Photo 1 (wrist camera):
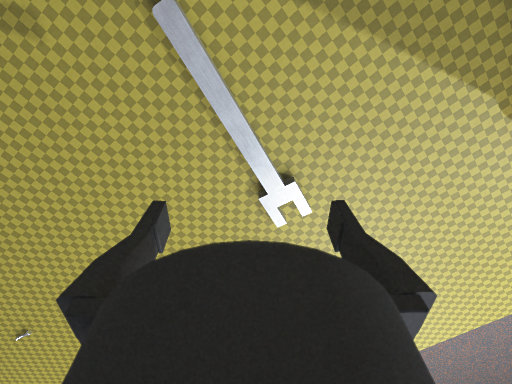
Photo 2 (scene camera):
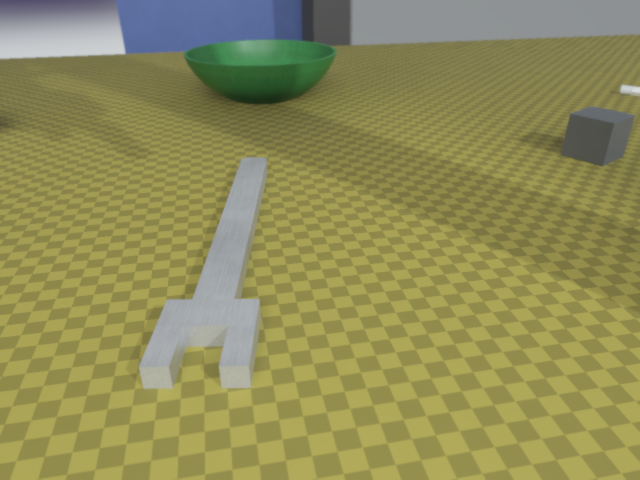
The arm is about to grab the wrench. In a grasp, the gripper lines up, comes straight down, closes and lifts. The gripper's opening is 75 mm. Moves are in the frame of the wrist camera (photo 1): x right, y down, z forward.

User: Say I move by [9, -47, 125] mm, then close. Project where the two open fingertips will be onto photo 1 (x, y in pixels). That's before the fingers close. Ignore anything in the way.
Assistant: [221, 152] and [304, 152]

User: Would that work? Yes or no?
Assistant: Yes
